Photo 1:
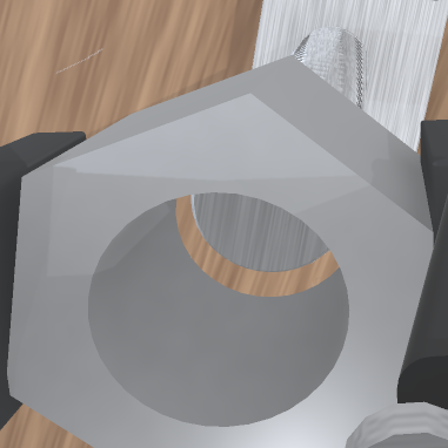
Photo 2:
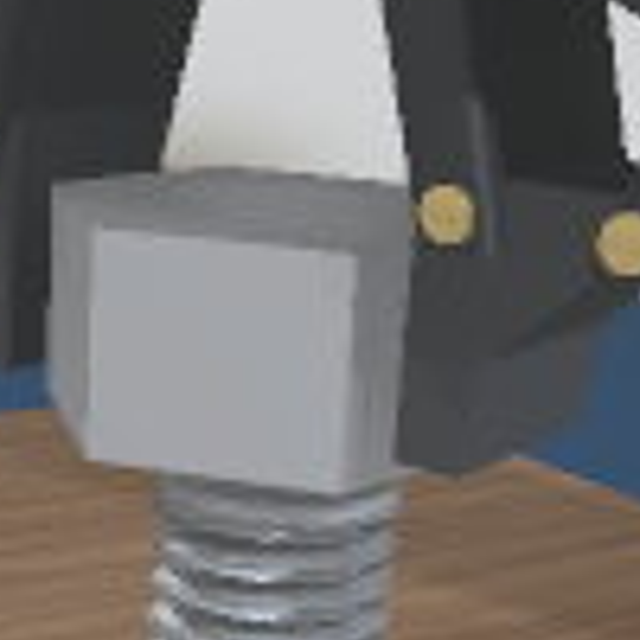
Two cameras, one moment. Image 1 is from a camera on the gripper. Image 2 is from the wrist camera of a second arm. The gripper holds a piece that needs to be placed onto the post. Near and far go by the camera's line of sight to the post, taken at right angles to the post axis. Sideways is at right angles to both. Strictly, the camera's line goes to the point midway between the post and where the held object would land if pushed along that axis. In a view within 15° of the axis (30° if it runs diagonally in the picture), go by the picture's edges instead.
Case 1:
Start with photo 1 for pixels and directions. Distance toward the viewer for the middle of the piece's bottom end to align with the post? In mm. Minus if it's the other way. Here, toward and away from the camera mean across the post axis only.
-1.6
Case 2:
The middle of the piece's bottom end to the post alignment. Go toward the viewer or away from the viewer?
Away
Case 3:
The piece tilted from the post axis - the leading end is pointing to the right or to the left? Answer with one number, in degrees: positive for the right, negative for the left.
1
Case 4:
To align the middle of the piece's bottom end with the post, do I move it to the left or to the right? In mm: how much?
Left, 0.4 mm
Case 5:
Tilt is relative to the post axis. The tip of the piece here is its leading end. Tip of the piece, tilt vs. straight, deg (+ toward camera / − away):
-2°
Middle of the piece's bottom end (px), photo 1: (269, 213)
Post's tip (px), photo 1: (270, 203)
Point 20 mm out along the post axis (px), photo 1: (230, 294)
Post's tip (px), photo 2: (280, 470)
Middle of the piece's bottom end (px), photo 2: (267, 419)
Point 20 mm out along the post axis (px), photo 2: (294, 262)
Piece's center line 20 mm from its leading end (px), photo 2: (279, 208)
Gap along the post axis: 5.1 mm
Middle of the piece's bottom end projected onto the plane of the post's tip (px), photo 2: (264, 471)
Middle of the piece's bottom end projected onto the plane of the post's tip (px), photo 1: (276, 195)
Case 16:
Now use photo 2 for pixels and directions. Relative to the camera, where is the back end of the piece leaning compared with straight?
Toward the camera
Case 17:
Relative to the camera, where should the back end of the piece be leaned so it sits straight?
Away from the camera
